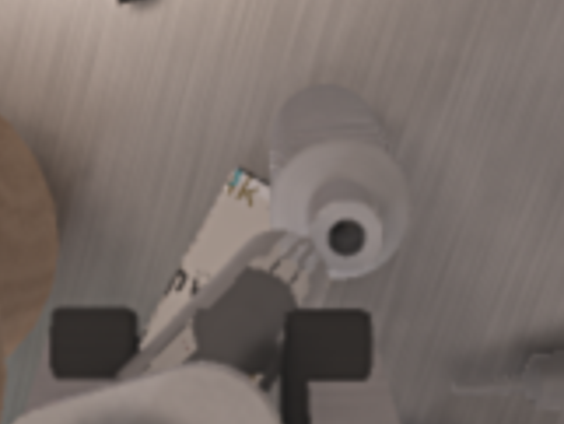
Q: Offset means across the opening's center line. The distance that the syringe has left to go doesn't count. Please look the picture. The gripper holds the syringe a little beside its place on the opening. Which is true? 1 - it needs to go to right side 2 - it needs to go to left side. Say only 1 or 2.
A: 1
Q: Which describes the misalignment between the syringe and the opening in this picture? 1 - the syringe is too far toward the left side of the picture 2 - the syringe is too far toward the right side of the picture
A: 1
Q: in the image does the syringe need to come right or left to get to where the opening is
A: right
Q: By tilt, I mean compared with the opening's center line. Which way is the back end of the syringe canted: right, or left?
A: It's canted left.
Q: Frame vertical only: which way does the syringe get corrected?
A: Toward the bottom
